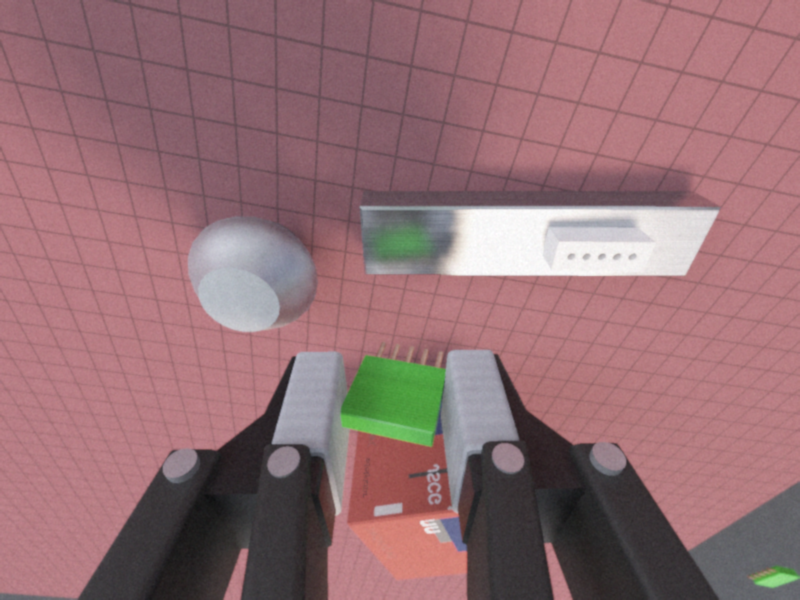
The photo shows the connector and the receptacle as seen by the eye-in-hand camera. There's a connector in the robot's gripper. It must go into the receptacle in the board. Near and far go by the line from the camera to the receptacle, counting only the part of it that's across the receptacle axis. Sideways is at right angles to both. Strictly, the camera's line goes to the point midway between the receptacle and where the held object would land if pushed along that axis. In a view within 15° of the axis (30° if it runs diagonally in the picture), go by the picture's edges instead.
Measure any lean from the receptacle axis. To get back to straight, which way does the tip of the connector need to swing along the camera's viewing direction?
Toward the camera

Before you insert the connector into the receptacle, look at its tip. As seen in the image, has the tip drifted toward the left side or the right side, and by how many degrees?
The right side, 12 degrees

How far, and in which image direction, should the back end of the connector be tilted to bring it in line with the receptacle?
12° to the right

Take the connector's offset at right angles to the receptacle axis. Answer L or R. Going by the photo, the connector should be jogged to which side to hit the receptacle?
R
